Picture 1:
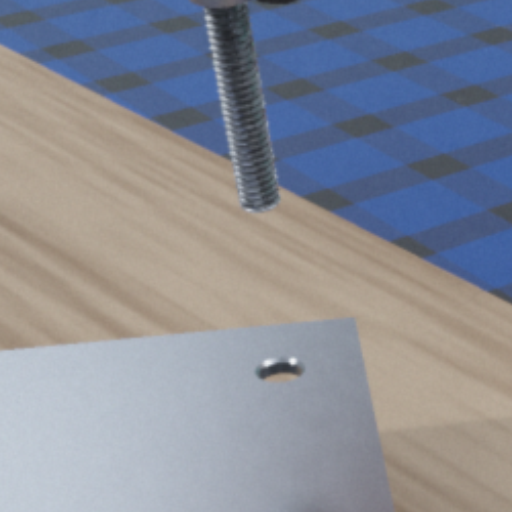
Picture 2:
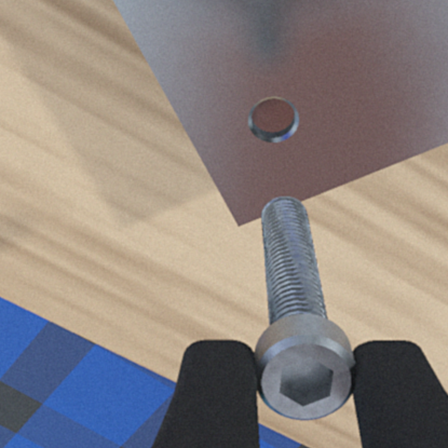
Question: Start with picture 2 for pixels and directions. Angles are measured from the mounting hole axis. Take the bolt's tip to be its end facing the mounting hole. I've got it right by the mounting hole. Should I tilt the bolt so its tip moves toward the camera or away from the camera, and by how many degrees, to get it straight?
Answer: Tip toward the camera, 7°
